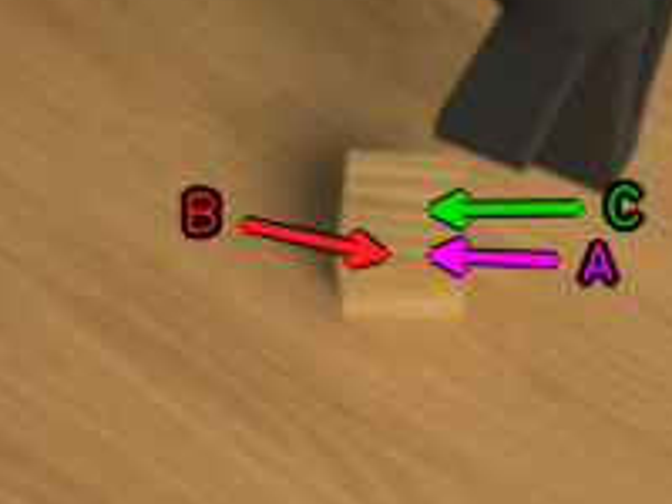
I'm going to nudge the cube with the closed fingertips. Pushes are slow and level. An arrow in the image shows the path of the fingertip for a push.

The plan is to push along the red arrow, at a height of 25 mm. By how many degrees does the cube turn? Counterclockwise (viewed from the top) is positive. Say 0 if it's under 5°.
34
